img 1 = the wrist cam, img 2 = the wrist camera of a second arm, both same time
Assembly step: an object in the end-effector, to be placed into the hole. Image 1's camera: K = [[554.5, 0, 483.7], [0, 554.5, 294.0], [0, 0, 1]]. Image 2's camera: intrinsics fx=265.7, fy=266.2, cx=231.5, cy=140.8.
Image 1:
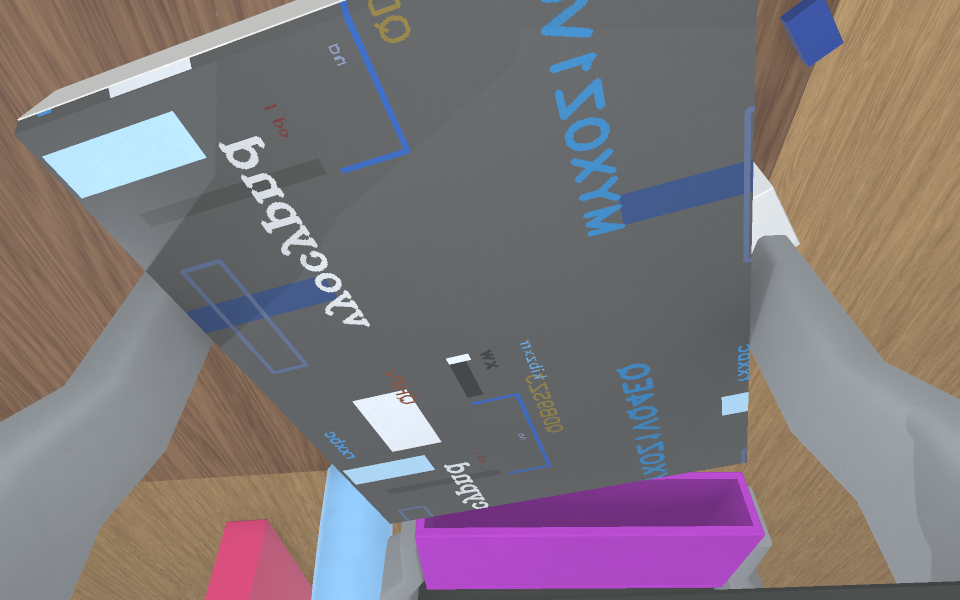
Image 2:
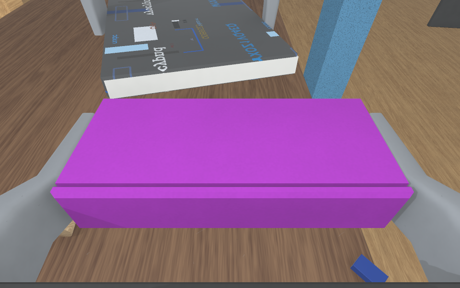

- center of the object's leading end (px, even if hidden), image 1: (556, 476)
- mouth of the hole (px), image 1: (585, 502)
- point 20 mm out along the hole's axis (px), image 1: (594, 466)
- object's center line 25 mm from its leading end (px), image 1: (530, 419)
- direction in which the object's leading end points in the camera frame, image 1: [0.30, 0.69, 0.65]
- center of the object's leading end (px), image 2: (208, 76)
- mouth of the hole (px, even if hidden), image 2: (232, 117)
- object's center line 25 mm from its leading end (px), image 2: (196, 51)
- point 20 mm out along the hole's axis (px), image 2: (232, 87)
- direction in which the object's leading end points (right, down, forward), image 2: [0.29, 0.67, -0.69]
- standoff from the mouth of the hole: 22.2 mm
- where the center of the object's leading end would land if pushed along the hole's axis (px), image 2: (204, 108)
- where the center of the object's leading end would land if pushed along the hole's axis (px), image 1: (549, 517)
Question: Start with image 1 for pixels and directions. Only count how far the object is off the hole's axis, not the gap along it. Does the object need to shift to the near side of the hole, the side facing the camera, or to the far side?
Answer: far
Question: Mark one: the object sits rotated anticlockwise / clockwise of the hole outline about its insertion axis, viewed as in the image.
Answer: anticlockwise
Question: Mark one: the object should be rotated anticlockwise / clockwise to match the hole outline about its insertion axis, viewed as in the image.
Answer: clockwise
